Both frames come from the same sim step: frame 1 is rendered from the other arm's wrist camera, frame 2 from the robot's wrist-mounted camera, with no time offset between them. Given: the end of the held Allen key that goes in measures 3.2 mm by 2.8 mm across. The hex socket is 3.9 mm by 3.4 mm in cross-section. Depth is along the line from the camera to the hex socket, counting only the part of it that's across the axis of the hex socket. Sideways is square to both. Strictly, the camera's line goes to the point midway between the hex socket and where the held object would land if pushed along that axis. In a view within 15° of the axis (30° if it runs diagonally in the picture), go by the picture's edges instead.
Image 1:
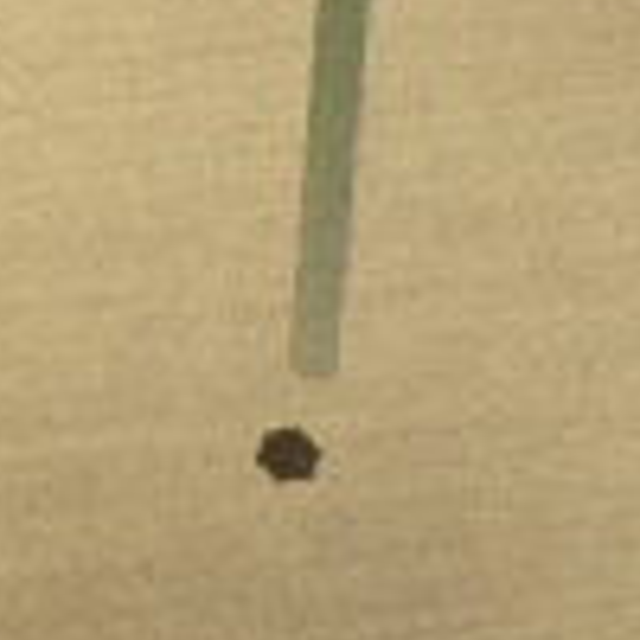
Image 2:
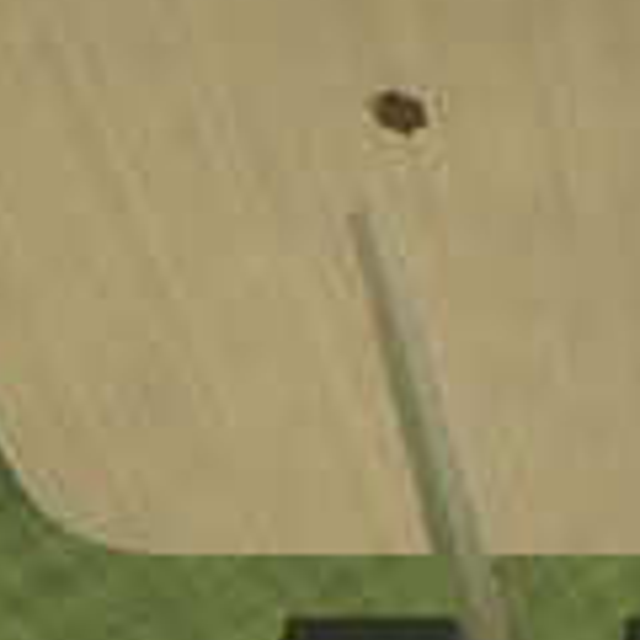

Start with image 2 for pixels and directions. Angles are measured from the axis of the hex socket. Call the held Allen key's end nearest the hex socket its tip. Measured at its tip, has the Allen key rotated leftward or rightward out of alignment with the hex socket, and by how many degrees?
Leftward, 19°

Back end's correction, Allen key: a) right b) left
b

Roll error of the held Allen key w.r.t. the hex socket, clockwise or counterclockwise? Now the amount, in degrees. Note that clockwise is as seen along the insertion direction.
Can't tell exactly from this view: probably between 19 degrees clockwise and 9 degrees counterclockwise. I'd look again from closer, or from another side.
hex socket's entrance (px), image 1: (288, 454)
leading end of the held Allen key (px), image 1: (314, 367)
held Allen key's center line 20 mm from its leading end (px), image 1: (340, 72)
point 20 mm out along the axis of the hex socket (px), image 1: (332, 271)
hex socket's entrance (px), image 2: (397, 114)
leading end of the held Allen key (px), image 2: (371, 219)
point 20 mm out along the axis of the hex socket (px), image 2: (339, 331)
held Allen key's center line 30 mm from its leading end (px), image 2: (467, 583)
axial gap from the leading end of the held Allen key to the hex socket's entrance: 10 mm
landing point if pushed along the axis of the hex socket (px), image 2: (398, 117)
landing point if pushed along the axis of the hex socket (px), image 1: (293, 453)

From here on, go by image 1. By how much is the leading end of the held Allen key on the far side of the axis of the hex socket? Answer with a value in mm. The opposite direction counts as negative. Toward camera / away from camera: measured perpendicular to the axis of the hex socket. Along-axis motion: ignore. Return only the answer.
0
